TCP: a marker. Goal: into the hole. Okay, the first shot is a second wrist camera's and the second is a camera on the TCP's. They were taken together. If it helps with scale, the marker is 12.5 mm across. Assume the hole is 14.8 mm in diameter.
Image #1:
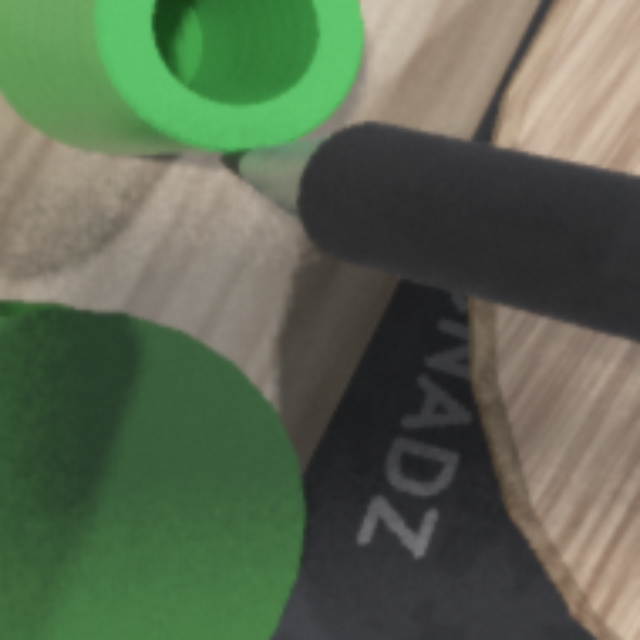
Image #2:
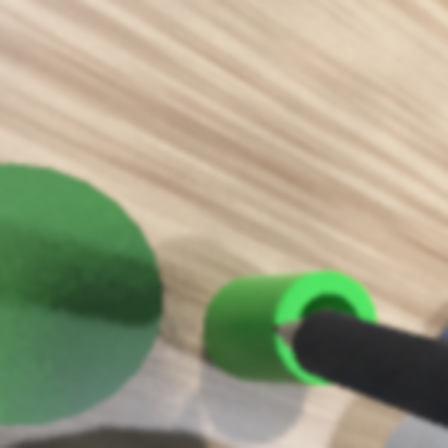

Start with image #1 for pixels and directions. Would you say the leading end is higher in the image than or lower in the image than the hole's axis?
lower

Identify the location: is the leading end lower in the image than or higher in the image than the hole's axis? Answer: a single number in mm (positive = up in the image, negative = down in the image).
-12.2

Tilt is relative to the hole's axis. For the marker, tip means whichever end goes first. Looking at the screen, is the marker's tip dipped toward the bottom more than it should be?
No

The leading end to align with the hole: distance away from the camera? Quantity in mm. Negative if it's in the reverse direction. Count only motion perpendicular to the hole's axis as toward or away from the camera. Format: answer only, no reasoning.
2.7

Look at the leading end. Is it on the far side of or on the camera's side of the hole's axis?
camera's side

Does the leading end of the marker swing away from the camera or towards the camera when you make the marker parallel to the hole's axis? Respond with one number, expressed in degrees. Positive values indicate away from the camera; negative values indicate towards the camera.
6

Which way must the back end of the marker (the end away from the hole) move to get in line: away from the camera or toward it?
Toward it

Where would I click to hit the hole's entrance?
(238, 27)

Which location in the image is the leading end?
(226, 159)

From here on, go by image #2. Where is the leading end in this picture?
(275, 327)

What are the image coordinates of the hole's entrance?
(329, 328)

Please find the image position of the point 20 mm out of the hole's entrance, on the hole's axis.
(388, 328)

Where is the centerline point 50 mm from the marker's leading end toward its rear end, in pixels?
(403, 370)

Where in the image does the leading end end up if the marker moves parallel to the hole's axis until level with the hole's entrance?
(272, 327)

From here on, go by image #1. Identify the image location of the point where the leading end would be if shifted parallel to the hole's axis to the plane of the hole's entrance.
(220, 159)
